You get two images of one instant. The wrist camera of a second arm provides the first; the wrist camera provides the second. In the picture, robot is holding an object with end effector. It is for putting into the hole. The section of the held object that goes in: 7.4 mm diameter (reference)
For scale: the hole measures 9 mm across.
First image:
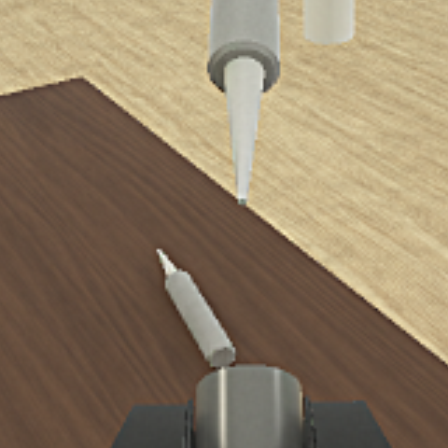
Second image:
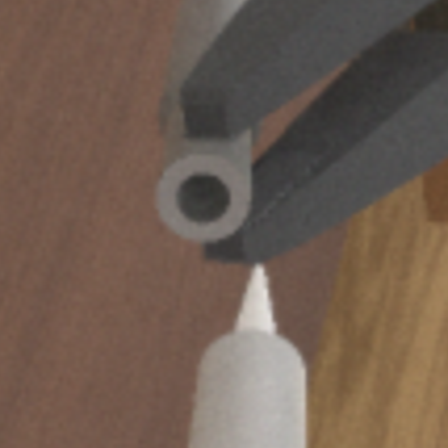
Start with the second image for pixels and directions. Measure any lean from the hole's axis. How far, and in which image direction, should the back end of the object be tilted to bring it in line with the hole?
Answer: 2° to the right

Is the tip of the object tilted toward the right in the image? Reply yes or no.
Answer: yes

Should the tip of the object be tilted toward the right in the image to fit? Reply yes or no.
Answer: no

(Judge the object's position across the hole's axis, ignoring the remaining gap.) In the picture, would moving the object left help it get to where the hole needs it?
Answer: Yes

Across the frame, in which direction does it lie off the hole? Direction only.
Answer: right

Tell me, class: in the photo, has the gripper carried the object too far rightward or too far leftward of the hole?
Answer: It has carried it too far rightward.

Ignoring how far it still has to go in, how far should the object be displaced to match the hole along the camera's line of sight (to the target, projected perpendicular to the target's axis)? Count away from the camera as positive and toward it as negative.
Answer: +1.0 mm

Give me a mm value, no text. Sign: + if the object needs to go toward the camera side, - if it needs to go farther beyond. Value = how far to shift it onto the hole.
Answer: -1.0

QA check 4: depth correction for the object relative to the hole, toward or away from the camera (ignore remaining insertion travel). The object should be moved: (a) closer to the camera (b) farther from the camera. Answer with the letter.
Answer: b
